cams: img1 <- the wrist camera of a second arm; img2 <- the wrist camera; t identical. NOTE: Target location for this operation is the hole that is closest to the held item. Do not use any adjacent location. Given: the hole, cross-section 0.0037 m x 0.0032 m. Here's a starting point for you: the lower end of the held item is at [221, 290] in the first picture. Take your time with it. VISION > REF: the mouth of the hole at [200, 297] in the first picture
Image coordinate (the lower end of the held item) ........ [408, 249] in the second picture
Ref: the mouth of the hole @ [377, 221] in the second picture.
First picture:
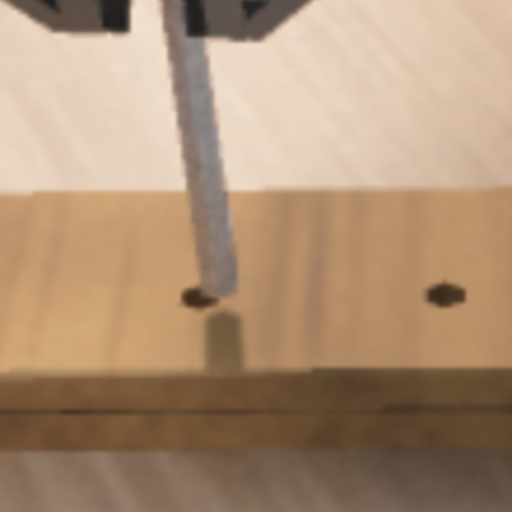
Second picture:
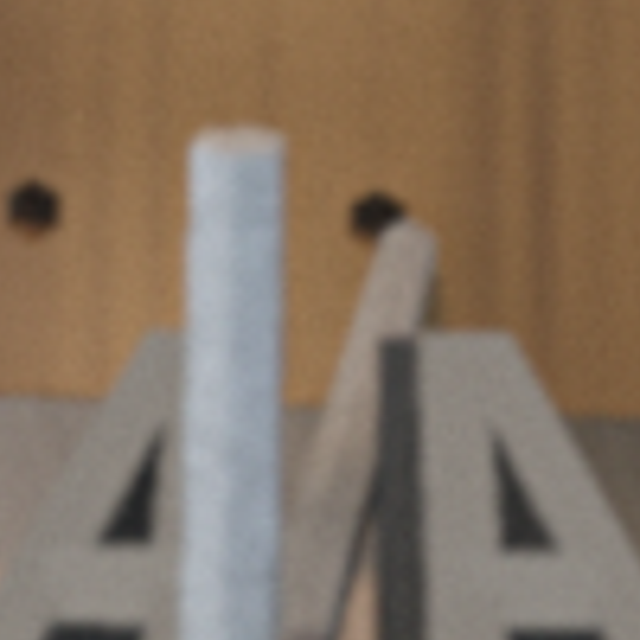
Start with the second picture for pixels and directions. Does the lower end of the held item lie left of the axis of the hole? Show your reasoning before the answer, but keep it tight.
Leading end at [408, 249], hole at [377, 221]
Gap along the axis ≈ 1.4 mm
Pushed straight in, it lands at [409, 240]
Its miss has a component of 33.6 px right
Scale that way ≈ 17.43 px/mm
Offset = 33.6 / 17.43 = 1.9 mm
Final answer: no
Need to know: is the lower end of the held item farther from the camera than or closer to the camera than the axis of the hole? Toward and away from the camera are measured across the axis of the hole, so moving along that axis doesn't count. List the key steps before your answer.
The second picture: leading end at [408, 249], hole at [377, 221]
The first picture: leading end at [221, 290], hole at [200, 297]
Let g be the gap along the axis, d the offset away from the second picture's camera, and s the offset to the right in the second picture
s ≈ 1.9 mm
In the second picture it looks 1.1 mm out along the axis: 0.3 g + 0.95 d - 0.02 s = 1.1
In the first picture it looks 0.4 mm out along the axis: 0.82 g - 0.56 d - 0.13 s = 0.4
Solving: g = 1.3 mm, d = 0.8 mm
Final answer: farther
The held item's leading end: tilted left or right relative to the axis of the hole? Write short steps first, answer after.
Leading end at [408, 249]
30 mm back along its center line: [346, 462]
If it were straight, that would be at [389, 479]
The difference has a component of 44.8 px left
At about 22.48 px/mm, that's 44.8 / 22.48 = 2.0 mm
Its tail end leans asin(2.0 / 30) = 4° that way, so its leading end points right
Final answer: right
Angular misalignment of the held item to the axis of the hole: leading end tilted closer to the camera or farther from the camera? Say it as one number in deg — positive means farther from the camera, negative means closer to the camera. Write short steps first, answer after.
Leading end at [408, 249]
30 mm back along its center line: [346, 462]
If it were straight, that would be at [389, 479]
The difference has a component of 10.1 px closer to the camera
At about 24.09 px/mm, that's 10.1 / 24.09 = 0.4 mm
Its tail end leans asin(0.4 / 30) = 1° that way, so its leading end points farther from the camera
Final answer: 1
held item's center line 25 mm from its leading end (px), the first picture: [183, 20]
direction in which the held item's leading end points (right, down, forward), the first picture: [0.09, 0.88, 0.46]
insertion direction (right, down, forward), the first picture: [0.03, 0.88, 0.48]
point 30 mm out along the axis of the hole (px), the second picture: [350, 441]
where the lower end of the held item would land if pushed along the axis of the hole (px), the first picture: [222, 304]
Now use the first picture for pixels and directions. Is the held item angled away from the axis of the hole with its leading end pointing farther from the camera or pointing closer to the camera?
closer
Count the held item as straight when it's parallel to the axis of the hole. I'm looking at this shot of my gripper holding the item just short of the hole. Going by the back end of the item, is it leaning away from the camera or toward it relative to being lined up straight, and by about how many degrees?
Away from the camera, 2°
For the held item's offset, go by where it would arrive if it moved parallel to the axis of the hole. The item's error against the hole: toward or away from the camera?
Toward
